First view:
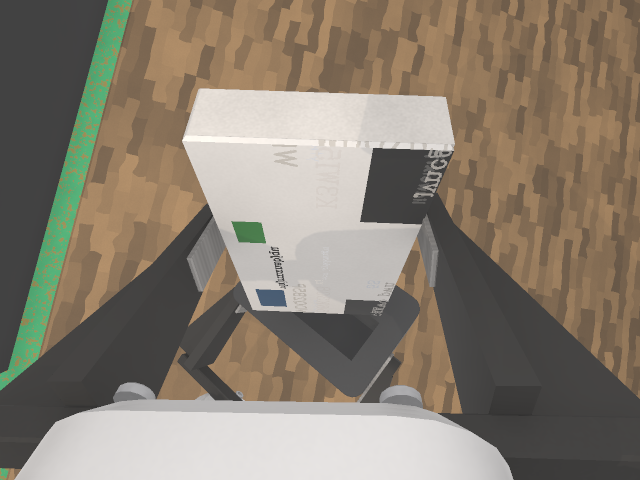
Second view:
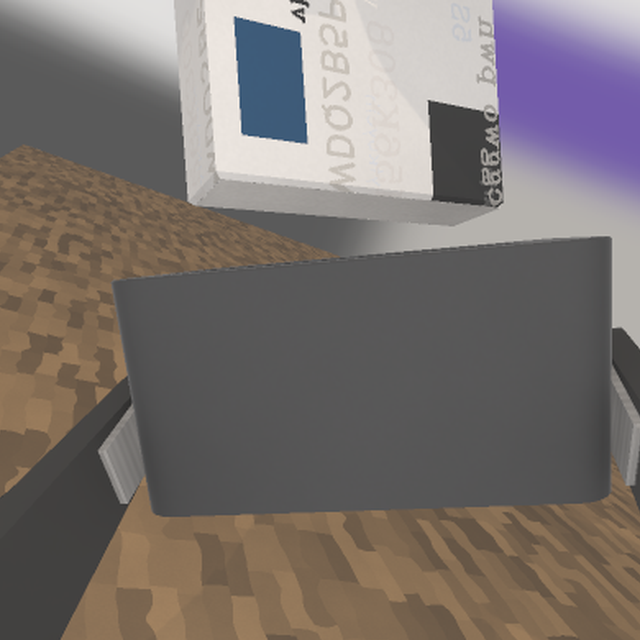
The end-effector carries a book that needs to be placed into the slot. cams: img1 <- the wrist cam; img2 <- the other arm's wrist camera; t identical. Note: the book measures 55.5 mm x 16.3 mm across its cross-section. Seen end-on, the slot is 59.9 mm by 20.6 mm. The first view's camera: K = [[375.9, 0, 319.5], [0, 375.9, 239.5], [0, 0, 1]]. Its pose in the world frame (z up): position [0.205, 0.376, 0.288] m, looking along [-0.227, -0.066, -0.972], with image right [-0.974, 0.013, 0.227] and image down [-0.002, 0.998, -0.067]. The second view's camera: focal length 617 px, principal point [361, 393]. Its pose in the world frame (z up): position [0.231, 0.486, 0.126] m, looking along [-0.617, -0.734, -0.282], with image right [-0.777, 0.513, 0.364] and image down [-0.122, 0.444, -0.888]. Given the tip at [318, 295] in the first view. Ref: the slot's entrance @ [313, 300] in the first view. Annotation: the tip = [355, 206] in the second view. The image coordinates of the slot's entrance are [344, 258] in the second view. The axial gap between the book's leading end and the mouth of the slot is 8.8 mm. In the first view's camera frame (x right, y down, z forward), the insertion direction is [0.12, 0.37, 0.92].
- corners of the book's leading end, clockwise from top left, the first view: [258, 278], [379, 283], [380, 314], [254, 308]
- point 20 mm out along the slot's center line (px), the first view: [306, 290]
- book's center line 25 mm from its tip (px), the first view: [318, 271]
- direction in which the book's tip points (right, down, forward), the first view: [-0.01, 0.51, 0.86]
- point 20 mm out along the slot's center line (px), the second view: [333, 139]
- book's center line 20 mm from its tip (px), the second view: [348, 93]
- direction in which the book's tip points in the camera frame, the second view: [0.06, 1.00, 0.03]
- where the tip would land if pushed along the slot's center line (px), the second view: [359, 256]
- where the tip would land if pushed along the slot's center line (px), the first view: [320, 300]

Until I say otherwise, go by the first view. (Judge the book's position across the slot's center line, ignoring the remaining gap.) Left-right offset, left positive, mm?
-3.2 mm

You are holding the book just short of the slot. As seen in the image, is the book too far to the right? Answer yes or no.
Yes

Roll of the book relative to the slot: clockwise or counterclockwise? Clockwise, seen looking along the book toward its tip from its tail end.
counterclockwise

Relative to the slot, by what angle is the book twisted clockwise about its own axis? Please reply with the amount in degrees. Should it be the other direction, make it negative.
-37

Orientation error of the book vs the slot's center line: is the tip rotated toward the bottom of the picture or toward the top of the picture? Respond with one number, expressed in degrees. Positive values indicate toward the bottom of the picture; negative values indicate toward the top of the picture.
9

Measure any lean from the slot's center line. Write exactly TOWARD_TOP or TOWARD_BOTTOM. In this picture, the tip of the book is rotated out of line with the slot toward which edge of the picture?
TOWARD_BOTTOM

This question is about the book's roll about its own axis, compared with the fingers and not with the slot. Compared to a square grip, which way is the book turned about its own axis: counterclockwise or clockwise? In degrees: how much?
1° clockwise

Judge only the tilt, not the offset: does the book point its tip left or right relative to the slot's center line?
left

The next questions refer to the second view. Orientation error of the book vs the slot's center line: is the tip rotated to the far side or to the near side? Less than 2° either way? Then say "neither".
near side

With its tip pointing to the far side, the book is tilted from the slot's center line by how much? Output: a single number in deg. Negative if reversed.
-11

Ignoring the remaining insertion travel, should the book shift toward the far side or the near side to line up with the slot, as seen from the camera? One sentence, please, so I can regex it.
It should shift toward the near side.
